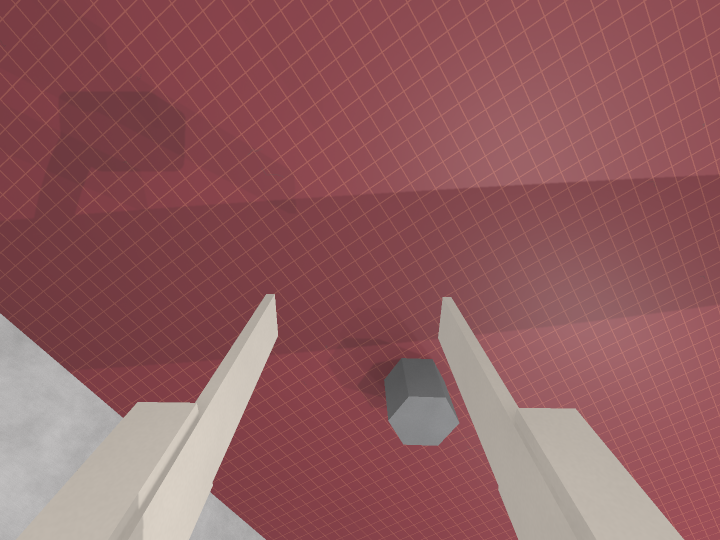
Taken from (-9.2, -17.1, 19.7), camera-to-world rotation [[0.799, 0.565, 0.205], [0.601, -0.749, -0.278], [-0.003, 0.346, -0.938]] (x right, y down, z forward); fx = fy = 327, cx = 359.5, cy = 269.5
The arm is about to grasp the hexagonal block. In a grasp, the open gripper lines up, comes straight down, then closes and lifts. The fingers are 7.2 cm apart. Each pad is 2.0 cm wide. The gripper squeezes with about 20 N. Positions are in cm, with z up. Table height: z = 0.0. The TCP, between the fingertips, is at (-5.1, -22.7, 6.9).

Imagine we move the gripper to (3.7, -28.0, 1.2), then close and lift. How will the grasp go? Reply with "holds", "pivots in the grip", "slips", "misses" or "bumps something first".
holds
